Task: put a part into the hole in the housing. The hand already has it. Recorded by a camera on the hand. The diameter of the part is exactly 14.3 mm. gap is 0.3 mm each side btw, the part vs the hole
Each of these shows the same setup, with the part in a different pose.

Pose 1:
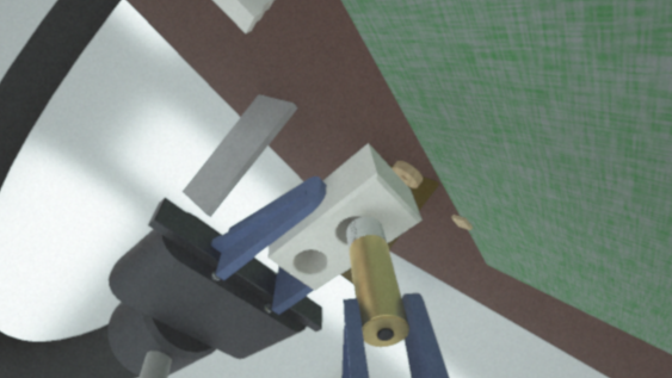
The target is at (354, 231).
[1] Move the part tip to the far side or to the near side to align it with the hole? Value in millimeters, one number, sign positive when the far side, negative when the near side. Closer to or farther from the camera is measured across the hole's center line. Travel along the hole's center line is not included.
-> 4.1

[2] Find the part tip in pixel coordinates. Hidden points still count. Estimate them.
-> (364, 231)

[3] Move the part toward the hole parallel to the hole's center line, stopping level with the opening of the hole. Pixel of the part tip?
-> (362, 221)

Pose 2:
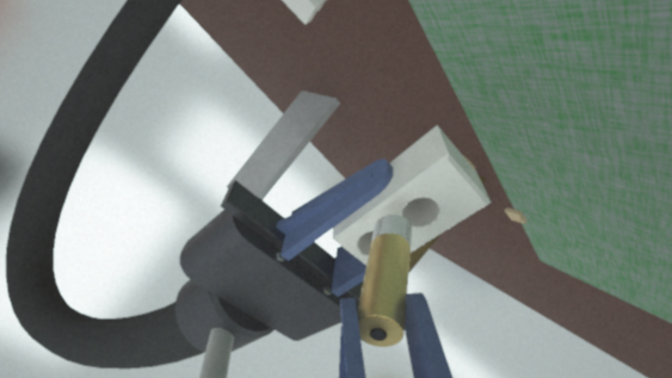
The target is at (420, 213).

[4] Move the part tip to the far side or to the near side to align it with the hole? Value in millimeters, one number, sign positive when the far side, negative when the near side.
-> 5.5

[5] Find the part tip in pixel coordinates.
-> (393, 229)

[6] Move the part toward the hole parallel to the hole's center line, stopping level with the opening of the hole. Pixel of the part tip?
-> (390, 209)

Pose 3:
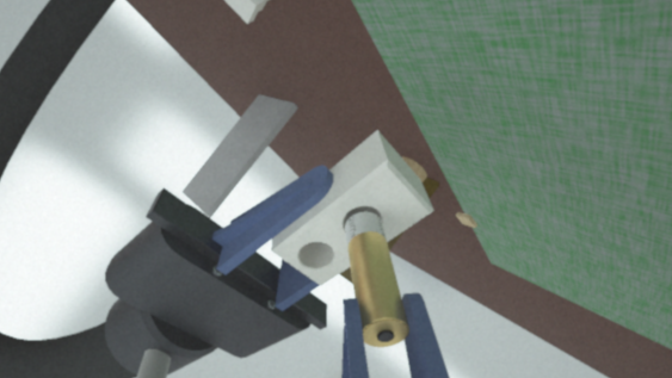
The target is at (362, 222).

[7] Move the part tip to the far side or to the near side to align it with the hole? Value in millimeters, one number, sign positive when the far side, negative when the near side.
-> 0.0

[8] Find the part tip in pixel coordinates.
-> (363, 226)

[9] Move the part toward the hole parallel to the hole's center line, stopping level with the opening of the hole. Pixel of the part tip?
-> (362, 222)

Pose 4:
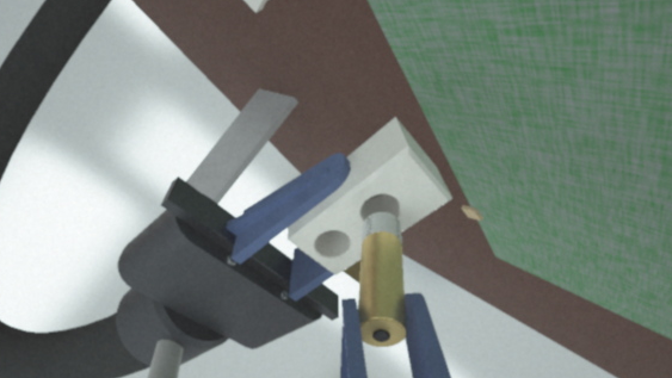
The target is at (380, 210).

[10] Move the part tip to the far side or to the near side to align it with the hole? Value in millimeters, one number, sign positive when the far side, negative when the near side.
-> -3.8

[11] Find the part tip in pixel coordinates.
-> (381, 226)

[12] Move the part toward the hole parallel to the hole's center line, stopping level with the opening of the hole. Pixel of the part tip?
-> (379, 218)

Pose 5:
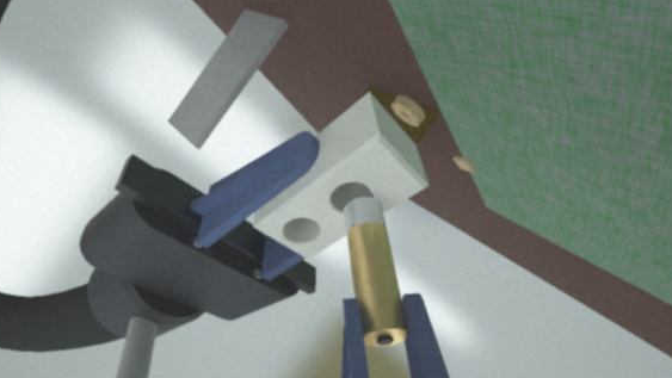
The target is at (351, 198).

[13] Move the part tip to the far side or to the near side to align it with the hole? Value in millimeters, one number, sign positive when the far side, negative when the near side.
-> -5.8

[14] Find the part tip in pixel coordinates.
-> (362, 209)

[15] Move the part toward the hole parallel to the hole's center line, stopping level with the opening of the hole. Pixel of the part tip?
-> (362, 208)

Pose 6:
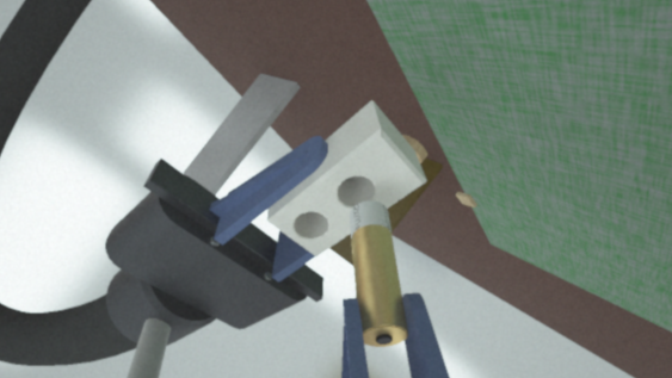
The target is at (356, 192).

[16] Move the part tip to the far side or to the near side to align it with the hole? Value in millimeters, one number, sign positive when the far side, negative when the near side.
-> -1.3

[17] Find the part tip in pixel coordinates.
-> (368, 214)

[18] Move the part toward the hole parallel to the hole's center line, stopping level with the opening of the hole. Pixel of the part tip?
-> (364, 193)

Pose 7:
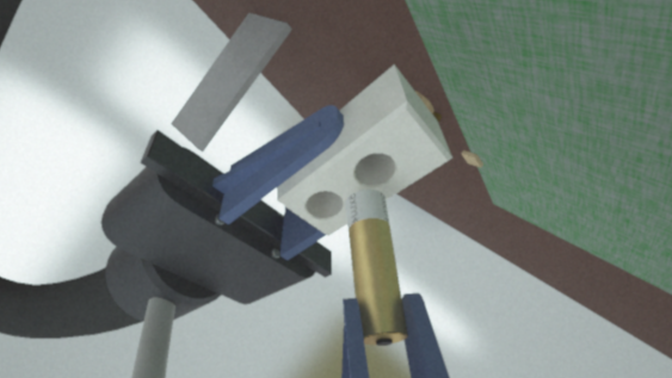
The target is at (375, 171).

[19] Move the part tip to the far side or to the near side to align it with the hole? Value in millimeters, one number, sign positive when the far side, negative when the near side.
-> -3.7

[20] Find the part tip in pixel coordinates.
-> (365, 200)

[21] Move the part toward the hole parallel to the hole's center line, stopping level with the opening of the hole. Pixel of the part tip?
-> (361, 181)

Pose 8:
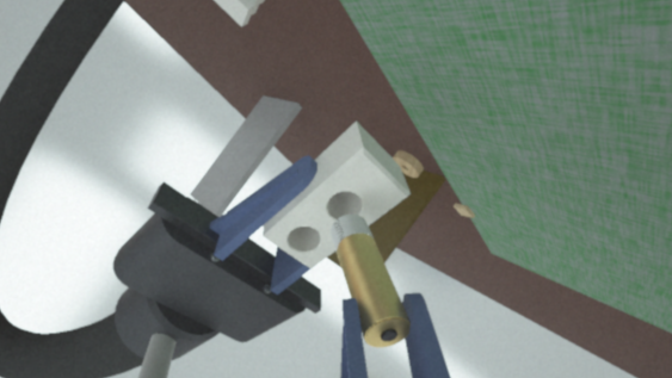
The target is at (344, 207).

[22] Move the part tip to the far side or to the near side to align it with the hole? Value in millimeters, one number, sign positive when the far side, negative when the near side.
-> 2.2

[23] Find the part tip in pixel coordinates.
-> (348, 228)

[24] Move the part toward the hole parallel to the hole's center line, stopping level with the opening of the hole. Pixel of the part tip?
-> (344, 202)
